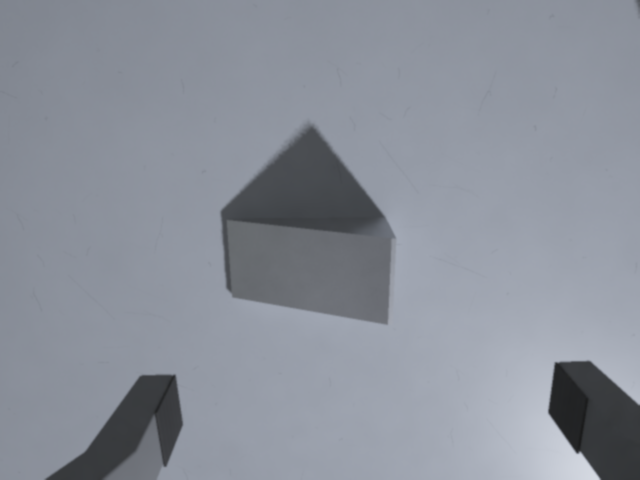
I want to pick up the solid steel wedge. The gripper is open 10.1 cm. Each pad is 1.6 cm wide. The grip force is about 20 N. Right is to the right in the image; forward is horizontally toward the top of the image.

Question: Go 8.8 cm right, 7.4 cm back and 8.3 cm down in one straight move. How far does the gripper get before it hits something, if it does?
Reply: All the way
